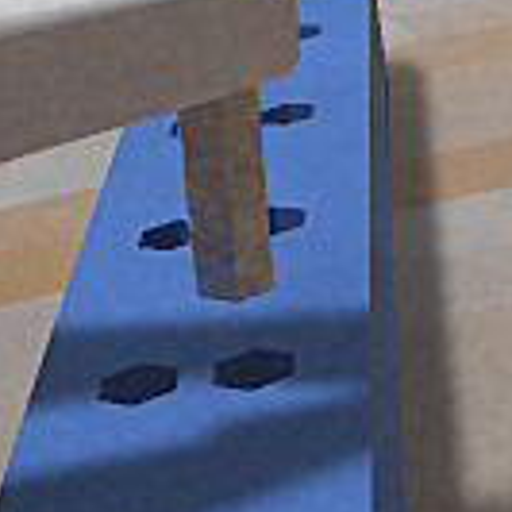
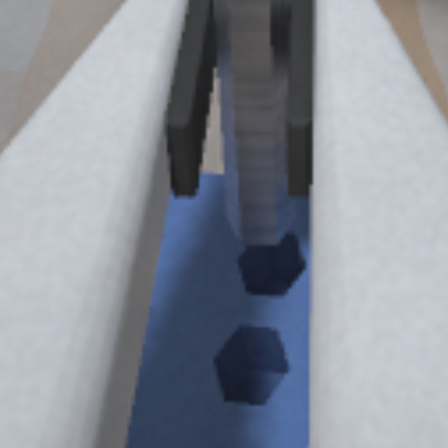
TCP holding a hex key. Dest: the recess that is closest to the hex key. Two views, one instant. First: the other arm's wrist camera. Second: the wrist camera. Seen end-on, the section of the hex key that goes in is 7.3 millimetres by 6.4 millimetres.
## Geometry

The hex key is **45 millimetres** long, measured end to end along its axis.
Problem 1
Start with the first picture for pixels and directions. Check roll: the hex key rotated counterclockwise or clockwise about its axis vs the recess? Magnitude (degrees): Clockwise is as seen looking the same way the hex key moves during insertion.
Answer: 9 degrees counterclockwise

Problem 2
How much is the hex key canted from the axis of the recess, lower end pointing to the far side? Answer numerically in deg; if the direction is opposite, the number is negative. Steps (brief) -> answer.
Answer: If it were straight, the hex key would be seen about 66° from end-on
It's seen about 61° from end-on
Its rear end leans 66 - 61 = 5° to the near side, so its lower end points to the far side
So: 5

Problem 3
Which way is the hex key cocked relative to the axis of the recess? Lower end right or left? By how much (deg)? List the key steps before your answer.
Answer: Lower end at (234, 284)
10 mm back along its center line: (223, 175)
If it were straight, that would be at (213, 172)
The difference has a component of 9.7 px right
At about 12.35 px/mm, that's 9.7 / 12.35 = 0.8 mm
Its rear end leans asin(0.8 / 10) = 5° that way, so its lower end points left
So: 5 degrees left
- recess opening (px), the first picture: (253, 369)
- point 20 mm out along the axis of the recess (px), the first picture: (211, 149)
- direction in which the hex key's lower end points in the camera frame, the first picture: [-0.02, 0.90, 0.44]
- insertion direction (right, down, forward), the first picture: [0.09, 0.92, 0.37]
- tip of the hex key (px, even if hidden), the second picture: (261, 219)
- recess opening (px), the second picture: (271, 262)
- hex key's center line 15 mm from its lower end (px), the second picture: (257, 115)
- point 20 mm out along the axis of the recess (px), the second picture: (245, 144)
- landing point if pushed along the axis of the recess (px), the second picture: (271, 264)
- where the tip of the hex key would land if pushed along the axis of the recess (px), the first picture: (251, 369)
